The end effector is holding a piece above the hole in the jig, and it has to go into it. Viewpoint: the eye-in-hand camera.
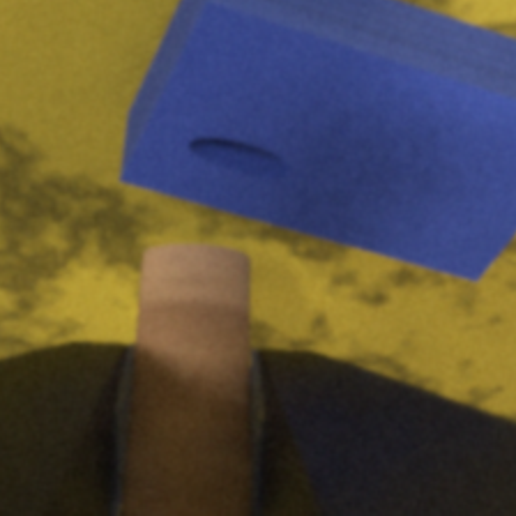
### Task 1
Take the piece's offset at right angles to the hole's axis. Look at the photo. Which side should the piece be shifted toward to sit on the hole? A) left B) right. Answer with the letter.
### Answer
B
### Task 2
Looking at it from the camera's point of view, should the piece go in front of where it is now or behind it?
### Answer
front
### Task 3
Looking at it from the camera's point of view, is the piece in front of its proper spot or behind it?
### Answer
behind
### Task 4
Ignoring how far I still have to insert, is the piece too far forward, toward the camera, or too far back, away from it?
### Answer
It's too far back.
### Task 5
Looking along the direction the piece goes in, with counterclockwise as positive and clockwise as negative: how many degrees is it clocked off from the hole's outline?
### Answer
19°
